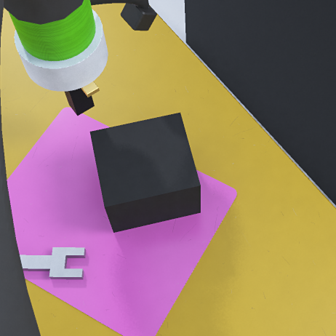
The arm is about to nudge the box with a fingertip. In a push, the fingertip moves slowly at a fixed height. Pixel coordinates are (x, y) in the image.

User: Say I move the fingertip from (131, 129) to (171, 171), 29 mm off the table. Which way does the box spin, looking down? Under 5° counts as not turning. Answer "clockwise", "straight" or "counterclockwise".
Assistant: clockwise
